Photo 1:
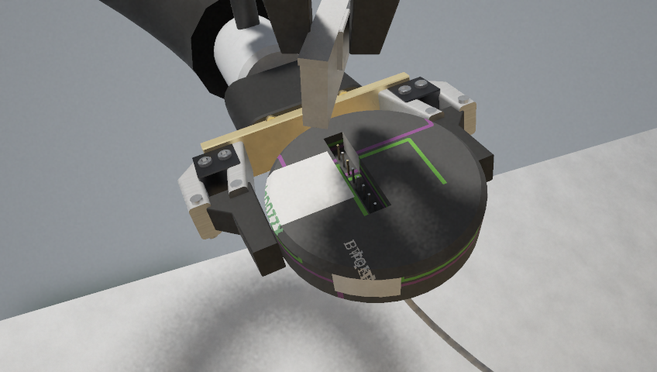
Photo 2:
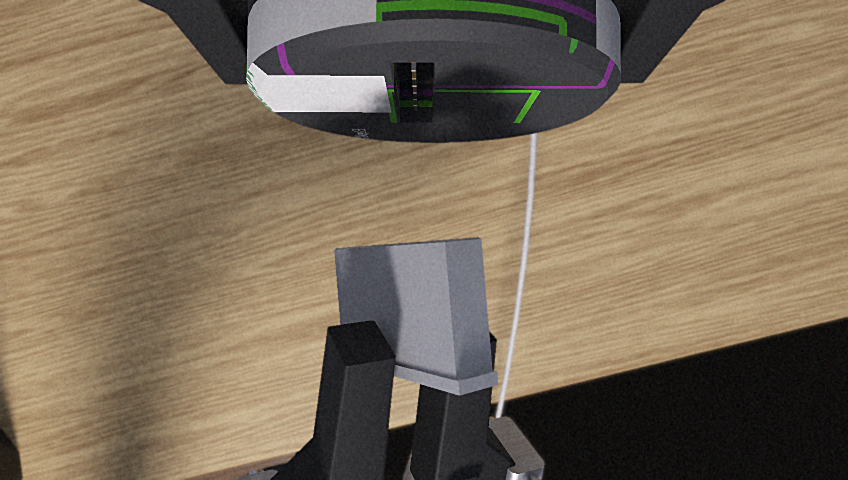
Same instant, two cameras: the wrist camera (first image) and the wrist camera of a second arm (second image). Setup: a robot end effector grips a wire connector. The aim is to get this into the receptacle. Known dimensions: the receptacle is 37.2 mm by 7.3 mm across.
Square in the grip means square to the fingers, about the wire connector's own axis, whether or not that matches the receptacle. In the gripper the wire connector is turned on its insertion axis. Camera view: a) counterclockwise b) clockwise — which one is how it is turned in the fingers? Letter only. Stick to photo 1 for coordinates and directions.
b
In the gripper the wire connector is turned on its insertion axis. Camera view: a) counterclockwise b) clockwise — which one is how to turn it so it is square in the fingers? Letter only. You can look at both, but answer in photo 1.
a
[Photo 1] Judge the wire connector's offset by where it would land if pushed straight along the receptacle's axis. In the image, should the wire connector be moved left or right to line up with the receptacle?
Right
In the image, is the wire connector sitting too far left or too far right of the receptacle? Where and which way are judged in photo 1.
Left
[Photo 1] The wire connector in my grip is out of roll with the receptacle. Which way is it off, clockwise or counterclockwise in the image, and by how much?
Clockwise, by 34°.
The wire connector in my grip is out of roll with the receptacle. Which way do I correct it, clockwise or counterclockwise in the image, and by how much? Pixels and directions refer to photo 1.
Counterclockwise, by 34°.
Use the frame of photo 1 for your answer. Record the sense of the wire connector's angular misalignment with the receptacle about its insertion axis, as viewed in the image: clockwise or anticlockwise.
clockwise
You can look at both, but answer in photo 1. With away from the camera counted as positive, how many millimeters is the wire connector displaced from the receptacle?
8 mm
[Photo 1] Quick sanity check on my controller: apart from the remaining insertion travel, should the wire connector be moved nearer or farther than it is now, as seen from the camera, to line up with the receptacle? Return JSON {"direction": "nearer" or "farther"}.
{"direction": "nearer"}
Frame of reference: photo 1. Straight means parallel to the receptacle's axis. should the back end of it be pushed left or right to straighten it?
left
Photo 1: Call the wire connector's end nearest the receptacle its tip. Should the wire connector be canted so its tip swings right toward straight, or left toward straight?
Right
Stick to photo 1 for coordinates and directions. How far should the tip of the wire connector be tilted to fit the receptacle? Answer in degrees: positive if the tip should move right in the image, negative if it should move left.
+6°
